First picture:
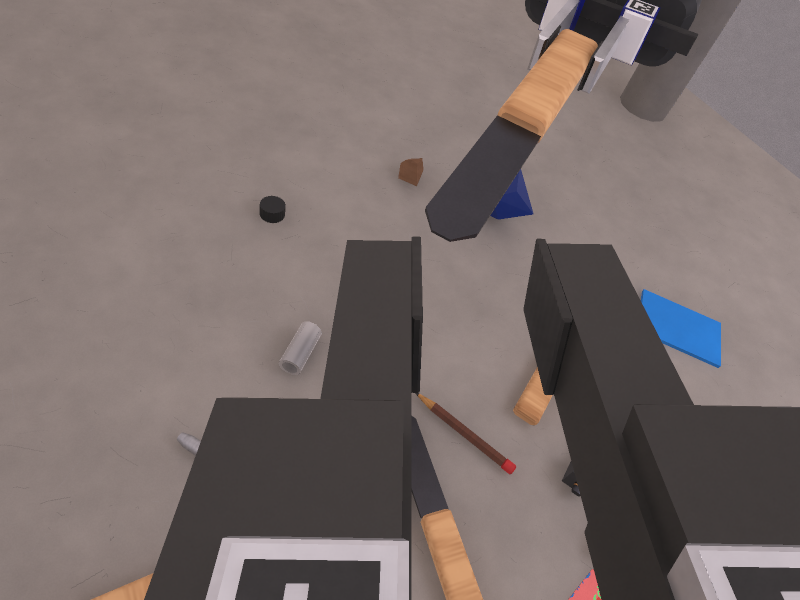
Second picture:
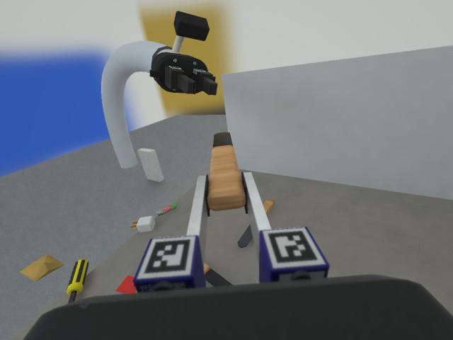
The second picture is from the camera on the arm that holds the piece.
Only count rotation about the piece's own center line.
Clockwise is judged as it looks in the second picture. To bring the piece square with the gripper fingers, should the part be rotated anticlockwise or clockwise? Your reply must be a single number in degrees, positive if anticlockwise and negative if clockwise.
-3

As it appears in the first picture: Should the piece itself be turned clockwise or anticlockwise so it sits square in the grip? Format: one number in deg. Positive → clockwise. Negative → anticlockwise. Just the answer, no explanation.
-3
